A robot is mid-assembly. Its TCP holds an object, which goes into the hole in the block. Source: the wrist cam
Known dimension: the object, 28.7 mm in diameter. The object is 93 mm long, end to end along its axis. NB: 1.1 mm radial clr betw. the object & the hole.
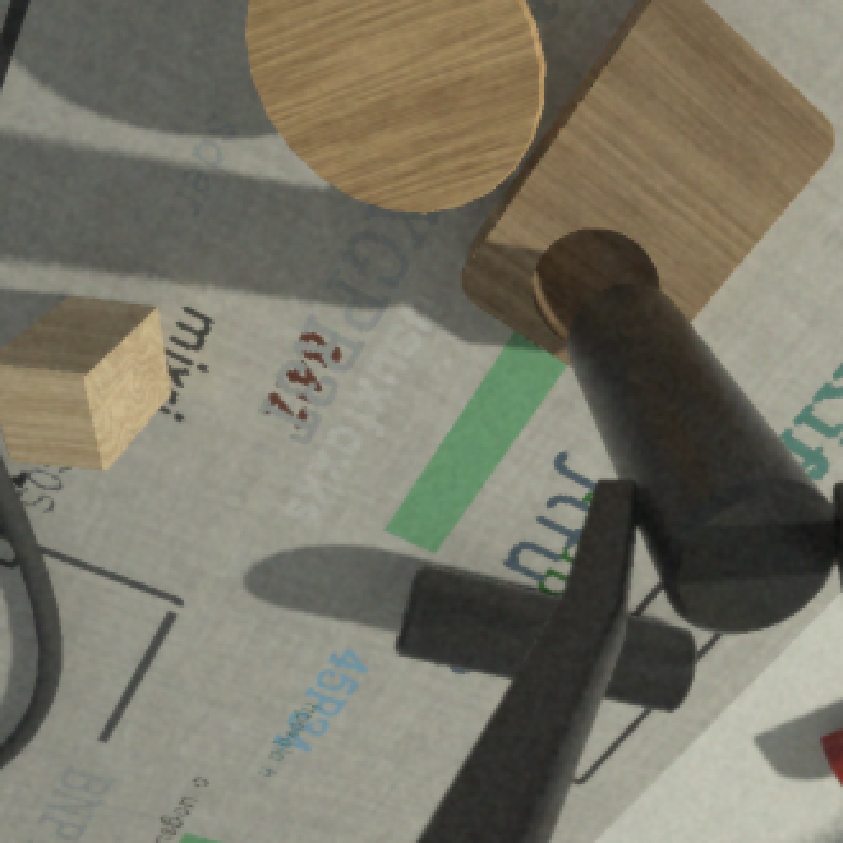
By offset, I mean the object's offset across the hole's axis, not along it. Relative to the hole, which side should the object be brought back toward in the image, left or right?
Left

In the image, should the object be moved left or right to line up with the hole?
Left

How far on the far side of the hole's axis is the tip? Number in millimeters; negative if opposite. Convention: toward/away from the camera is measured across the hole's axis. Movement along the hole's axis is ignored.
7.4

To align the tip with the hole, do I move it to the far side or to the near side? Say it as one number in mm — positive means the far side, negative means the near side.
-7.4

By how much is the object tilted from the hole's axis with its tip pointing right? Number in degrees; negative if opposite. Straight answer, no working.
-10

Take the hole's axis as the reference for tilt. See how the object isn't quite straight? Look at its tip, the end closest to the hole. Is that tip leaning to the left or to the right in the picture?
Left

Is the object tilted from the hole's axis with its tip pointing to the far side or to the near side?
Far side

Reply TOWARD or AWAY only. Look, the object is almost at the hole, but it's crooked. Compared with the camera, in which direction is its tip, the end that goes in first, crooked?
AWAY
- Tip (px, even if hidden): (626, 340)
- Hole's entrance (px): (596, 291)
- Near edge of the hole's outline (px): (591, 228)
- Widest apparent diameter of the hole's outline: 128 px
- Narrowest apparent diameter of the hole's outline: 120 px
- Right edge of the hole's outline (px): (660, 287)
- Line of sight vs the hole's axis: 21 degrees
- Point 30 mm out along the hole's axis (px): (599, 342)
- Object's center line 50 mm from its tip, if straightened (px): (638, 449)
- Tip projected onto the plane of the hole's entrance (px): (624, 318)
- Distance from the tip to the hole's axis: 9.6 mm
